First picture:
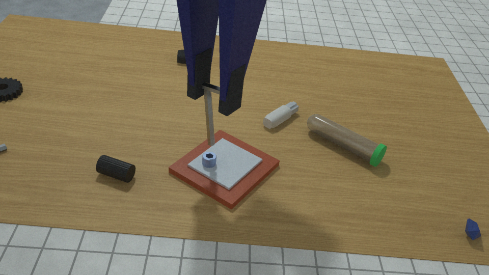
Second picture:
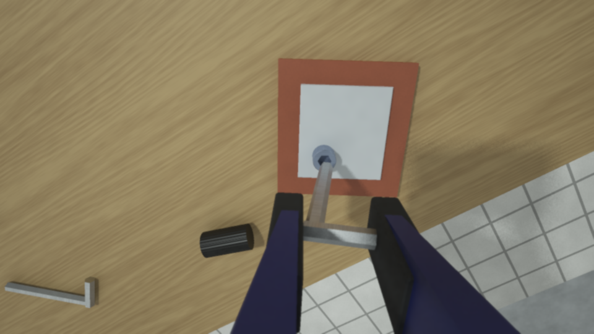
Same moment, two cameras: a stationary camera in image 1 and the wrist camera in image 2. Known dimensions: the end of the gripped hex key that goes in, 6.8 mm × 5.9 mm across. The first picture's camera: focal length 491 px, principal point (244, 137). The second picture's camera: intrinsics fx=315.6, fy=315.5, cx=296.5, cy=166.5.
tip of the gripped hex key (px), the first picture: (211, 144)
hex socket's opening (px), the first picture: (209, 155)
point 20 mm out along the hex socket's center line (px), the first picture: (210, 138)
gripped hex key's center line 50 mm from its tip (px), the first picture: (207, 95)
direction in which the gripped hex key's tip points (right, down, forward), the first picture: [0.02, 0.84, 0.54]
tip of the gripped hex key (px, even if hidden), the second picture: (326, 167)
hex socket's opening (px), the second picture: (324, 161)
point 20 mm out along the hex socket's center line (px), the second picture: (327, 175)
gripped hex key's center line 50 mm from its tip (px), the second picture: (315, 218)
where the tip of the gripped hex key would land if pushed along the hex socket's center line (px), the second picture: (324, 158)
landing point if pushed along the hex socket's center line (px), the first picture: (210, 155)

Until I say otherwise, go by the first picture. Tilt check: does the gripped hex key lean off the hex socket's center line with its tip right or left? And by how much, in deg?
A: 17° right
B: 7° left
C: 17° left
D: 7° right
D

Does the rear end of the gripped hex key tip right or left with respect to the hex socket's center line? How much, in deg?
left, 7°

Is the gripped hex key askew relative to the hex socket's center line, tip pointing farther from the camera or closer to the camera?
closer

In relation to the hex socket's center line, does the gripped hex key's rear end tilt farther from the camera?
yes

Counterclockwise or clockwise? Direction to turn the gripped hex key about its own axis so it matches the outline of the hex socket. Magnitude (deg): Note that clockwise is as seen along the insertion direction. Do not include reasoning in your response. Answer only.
counterclockwise, 1°

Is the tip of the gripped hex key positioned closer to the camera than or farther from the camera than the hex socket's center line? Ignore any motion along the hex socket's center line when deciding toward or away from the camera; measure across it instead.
farther

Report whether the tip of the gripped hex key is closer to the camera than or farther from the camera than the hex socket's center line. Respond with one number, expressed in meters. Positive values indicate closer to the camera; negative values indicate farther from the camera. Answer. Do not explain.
-0.001

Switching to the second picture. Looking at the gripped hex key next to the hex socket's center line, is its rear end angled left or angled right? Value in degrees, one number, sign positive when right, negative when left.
-8

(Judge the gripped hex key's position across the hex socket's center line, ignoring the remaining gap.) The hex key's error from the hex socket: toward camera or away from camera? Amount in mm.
Toward camera, 2 mm.

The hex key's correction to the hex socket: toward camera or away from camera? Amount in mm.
Away from camera, 2 mm.
